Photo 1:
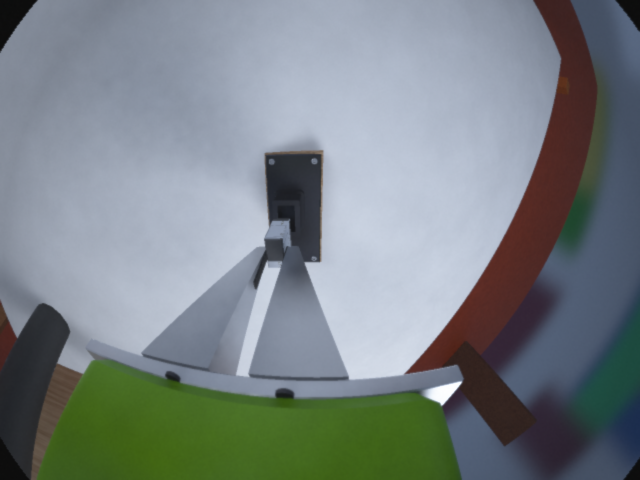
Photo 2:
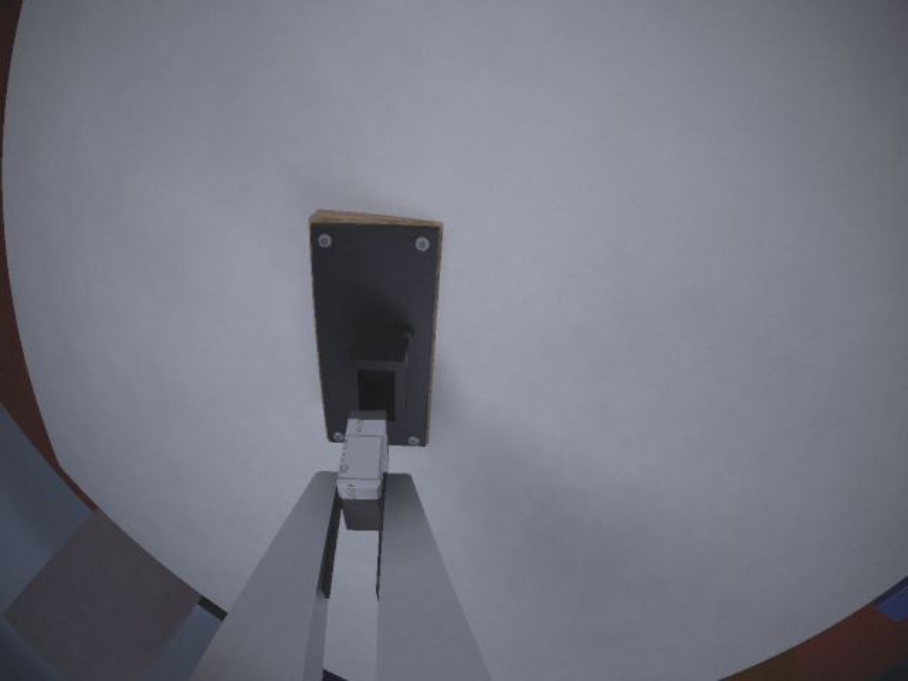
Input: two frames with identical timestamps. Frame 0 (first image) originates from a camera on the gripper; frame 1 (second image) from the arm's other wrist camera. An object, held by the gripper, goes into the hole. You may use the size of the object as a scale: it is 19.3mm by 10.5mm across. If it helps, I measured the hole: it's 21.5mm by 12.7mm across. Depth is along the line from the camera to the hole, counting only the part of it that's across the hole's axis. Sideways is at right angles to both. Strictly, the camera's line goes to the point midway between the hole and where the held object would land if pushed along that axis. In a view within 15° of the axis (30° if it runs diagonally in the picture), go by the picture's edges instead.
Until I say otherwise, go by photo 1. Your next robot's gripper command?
It's lined up and straight, so guide it straight in.
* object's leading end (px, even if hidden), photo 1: [282, 231]
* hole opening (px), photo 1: [286, 219]
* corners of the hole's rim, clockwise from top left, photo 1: [277, 205], [294, 205], [295, 232], [279, 232]
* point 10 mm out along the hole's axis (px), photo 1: [284, 224]
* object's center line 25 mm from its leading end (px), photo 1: [276, 250]
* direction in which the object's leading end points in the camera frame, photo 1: [-0.01, -0.48, 0.88]
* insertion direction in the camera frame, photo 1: [-0.03, -0.48, 0.88]
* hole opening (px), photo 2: [376, 396]
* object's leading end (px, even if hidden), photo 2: [370, 433]
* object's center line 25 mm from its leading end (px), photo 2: [363, 497]
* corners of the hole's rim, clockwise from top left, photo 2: [357, 369], [395, 371], [395, 421], [359, 419]
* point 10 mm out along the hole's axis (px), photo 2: [374, 414]
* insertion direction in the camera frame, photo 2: [-0.06, -0.50, 0.87]
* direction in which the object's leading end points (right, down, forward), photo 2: [-0.07, -0.50, 0.86]
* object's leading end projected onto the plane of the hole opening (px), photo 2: [376, 394]
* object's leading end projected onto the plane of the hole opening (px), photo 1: [286, 220]
